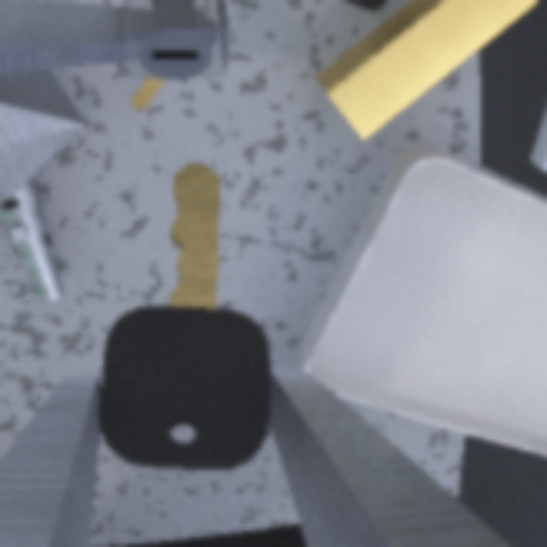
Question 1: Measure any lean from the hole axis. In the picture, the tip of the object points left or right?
right
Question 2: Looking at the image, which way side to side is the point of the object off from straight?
Right
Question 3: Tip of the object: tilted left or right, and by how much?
Right by 5.1°
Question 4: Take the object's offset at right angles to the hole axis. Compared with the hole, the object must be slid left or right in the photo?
Left
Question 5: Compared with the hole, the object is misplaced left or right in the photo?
Right
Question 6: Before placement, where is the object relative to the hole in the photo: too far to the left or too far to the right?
It's too far to the right.
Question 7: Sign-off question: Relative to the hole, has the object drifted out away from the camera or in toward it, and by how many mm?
Out away from the camera, 2.7 mm
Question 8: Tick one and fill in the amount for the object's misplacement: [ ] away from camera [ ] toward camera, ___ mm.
Away from camera, 2.7 mm
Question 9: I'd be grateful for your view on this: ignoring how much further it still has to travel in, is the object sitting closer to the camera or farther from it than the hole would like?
farther
